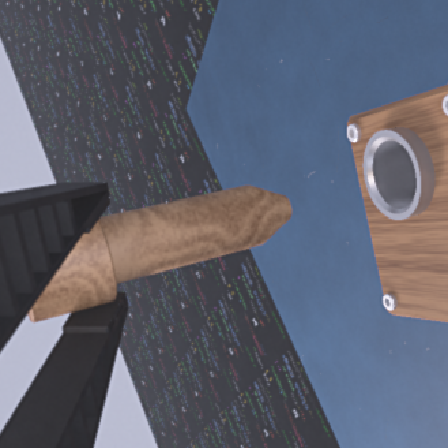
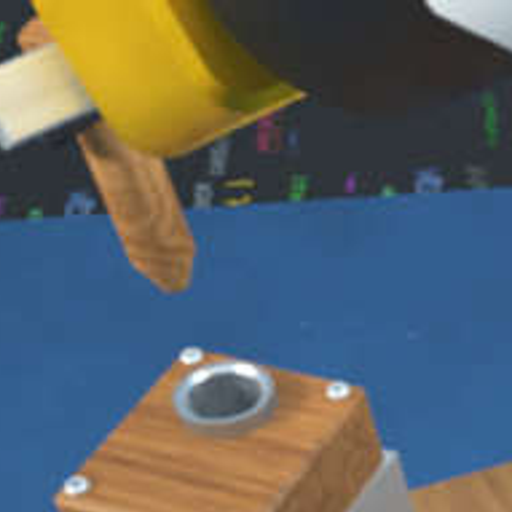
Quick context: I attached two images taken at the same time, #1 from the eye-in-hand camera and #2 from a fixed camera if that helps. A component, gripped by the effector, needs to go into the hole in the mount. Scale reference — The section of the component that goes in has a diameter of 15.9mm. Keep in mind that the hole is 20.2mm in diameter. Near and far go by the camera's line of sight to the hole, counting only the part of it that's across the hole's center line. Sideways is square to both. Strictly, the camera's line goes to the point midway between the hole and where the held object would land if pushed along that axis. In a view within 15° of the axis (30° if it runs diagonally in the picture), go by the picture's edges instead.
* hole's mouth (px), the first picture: (390, 175)
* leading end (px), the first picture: (286, 207)
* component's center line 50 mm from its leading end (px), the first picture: (95, 253)
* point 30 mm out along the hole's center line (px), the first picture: (303, 198)
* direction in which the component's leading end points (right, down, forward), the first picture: [0.85, -0.26, 0.46]
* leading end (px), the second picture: (175, 285)
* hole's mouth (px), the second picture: (223, 392)
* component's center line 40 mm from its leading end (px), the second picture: (117, 140)
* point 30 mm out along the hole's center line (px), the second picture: (188, 299)
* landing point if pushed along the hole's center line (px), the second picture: (217, 394)
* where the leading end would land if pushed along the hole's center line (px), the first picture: (389, 180)
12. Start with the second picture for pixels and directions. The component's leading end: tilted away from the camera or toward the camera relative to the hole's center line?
toward
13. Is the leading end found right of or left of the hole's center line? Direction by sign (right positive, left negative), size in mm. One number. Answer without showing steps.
-1.6
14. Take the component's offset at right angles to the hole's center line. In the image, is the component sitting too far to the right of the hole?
No
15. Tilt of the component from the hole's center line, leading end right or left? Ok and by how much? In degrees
right, 1°
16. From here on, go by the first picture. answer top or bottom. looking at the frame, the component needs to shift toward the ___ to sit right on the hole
top
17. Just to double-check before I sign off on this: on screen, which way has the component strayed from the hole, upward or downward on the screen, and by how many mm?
Downward, 1.2 mm
